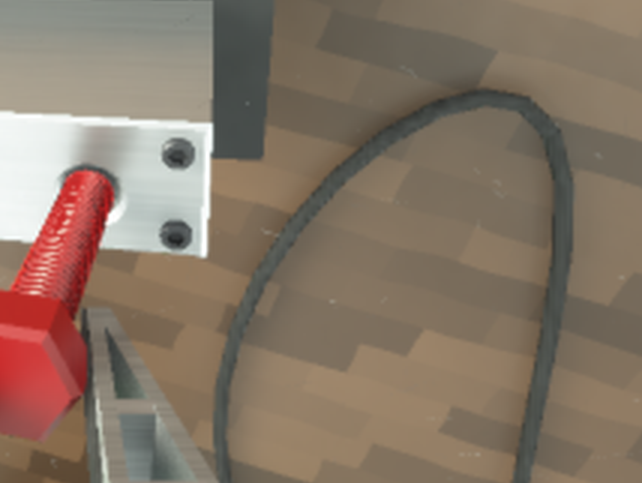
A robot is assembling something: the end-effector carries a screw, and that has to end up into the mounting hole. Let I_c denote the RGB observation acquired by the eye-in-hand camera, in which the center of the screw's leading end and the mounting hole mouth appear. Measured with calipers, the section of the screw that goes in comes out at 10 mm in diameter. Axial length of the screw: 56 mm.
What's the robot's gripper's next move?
Tilt the screw's back end 4.5° right and 9.5° farther from the camera, pivoting on its tip. Move the screw 1.8 mm farther from the camera. Then slide it straight in.
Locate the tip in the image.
[88, 194]
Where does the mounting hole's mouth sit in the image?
[89, 195]
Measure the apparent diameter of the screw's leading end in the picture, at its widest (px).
54
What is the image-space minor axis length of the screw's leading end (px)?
48
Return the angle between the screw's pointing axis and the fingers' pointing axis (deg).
17.5
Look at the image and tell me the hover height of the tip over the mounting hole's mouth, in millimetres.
2.2
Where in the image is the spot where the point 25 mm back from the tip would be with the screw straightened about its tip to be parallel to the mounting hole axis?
[67, 287]
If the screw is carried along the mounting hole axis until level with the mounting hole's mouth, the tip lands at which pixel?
[90, 187]
